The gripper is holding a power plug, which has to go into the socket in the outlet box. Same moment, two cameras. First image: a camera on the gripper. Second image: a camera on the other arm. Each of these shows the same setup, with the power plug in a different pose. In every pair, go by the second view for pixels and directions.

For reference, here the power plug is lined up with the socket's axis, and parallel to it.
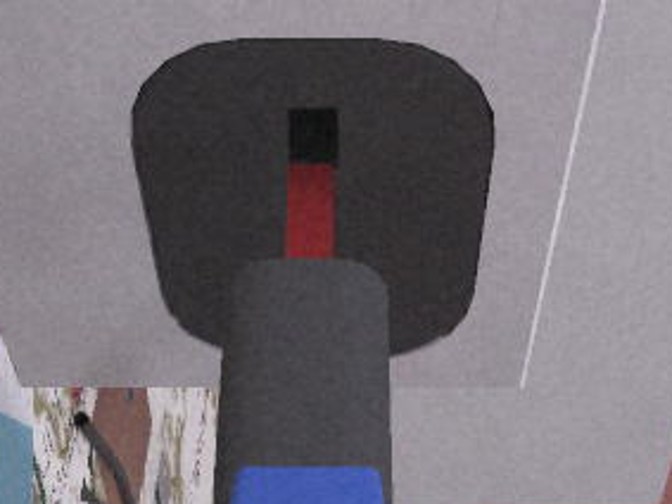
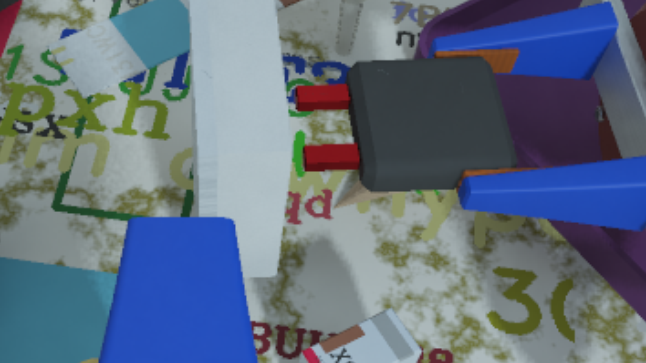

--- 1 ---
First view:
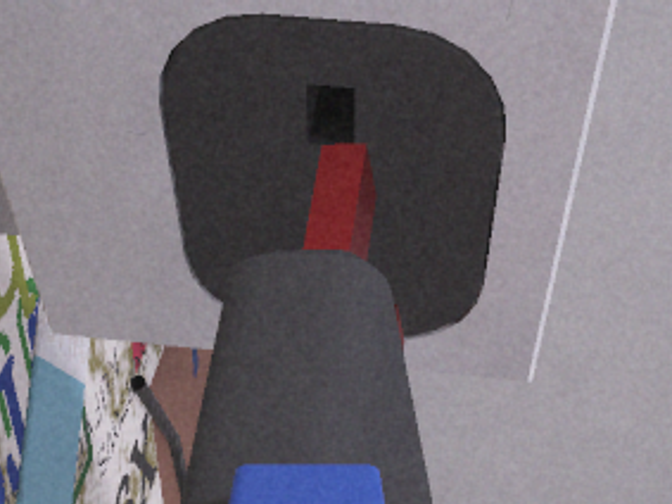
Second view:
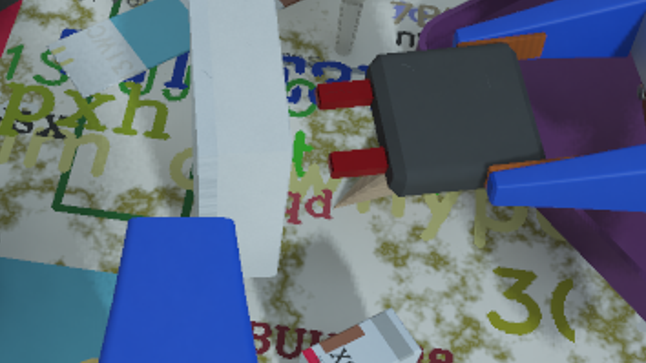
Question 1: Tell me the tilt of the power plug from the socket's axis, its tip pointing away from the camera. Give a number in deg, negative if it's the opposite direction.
-3
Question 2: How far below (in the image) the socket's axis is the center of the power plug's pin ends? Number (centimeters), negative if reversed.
+0.1
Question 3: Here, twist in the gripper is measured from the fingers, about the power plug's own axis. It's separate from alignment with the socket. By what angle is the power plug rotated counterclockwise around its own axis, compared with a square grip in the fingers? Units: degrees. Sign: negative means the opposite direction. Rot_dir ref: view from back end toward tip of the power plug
+9
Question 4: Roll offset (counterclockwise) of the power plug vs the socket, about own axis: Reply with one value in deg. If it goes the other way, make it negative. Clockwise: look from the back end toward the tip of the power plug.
+9
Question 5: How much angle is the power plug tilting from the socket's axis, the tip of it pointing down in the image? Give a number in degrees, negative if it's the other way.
+3
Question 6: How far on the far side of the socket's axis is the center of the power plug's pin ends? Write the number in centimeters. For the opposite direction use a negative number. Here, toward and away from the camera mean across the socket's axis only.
-0.8
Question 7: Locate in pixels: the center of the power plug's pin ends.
[323, 131]

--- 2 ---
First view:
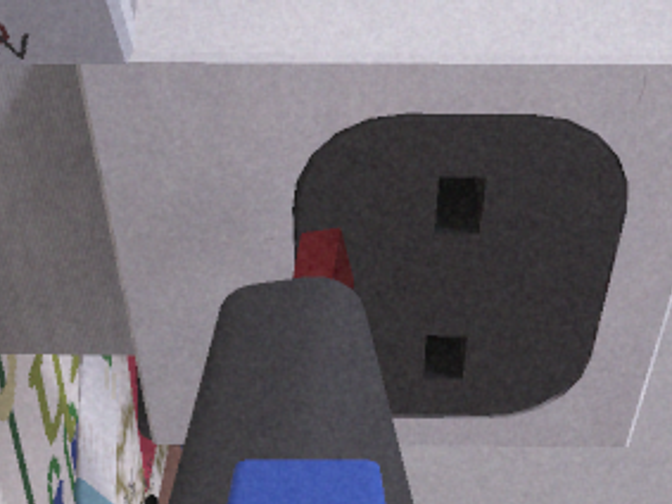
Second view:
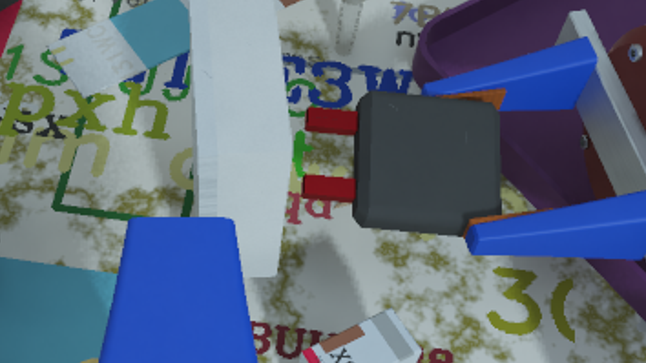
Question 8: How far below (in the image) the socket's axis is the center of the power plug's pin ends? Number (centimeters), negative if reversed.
+0.7
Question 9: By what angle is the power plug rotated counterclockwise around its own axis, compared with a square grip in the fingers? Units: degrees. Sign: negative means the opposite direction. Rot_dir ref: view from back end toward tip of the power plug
+14
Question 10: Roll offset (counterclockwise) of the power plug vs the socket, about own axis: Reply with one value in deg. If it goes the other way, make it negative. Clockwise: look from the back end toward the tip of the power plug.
+13
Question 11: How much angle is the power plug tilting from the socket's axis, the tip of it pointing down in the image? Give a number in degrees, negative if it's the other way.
-8
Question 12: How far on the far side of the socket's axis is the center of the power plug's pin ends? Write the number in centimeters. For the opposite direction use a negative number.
+0.9
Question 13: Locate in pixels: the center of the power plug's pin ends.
[303, 152]
